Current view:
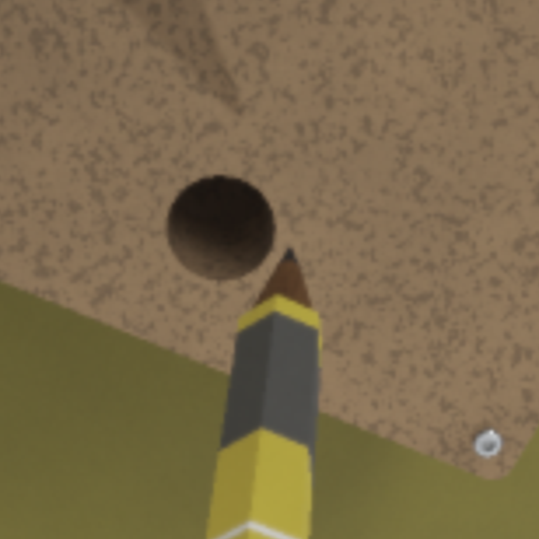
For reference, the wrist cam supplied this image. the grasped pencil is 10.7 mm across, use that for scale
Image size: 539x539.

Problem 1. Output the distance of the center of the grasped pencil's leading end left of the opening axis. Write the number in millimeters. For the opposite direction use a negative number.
-8.9

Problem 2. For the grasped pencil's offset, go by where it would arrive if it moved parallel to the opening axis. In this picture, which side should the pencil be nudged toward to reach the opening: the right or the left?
It should be nudged toward the left.

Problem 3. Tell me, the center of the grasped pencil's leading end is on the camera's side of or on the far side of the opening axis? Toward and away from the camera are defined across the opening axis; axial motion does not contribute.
camera's side

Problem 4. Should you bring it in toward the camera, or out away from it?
Out away from it

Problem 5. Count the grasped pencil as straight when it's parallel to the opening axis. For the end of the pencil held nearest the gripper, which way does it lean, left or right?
left

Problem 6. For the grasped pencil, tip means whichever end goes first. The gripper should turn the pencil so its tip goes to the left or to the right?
So the tip goes to the left.

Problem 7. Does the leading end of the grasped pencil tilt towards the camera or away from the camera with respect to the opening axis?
towards

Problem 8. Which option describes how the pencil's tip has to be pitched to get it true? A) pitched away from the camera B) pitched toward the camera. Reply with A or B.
A
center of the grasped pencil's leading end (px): (290, 252)
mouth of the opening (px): (220, 229)
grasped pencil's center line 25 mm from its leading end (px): (278, 359)
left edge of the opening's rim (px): (166, 230)
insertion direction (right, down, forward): [0.00, -0.56, 0.83]
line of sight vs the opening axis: 21°
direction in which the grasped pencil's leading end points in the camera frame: [0.08, -0.66, 0.75]
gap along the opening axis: 13.6 mm
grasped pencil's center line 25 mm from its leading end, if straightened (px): (295, 335)
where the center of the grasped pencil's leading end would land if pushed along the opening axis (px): (287, 213)
